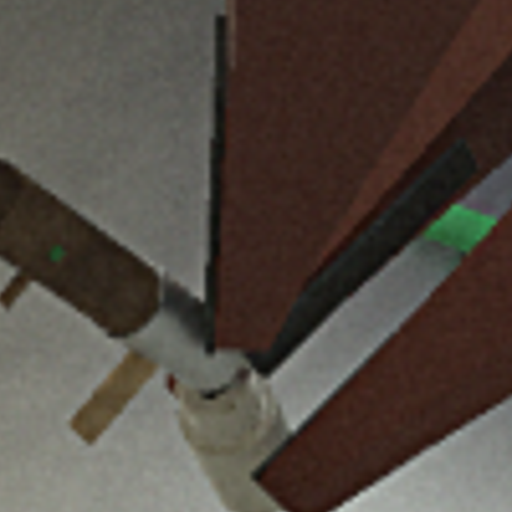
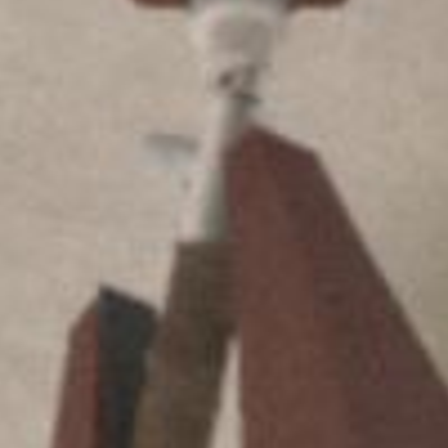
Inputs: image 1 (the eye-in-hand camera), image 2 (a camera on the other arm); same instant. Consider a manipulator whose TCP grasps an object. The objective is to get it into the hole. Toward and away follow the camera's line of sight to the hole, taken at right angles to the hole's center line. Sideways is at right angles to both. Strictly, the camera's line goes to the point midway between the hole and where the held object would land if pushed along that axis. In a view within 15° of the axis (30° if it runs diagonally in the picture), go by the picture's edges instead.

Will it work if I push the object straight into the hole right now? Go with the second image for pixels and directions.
Not yet. Tilt the object's rear end 10 degrees right and 17 degrees towards the camera, pivoting on its tip. Move the object 1.4 mm left and 2.4 mm away from the camera. Then slide it straight in.
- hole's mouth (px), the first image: (212,382)
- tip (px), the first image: (237,374)
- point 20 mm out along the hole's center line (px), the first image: (163,286)
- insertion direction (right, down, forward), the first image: [0.26, 0.50, 0.83]
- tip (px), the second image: (251,71)
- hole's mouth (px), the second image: (237,80)
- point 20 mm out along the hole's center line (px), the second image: (232,243)
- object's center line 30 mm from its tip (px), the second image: (191,355)
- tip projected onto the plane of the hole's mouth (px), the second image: (251,66)
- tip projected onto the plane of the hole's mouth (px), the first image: (238,377)
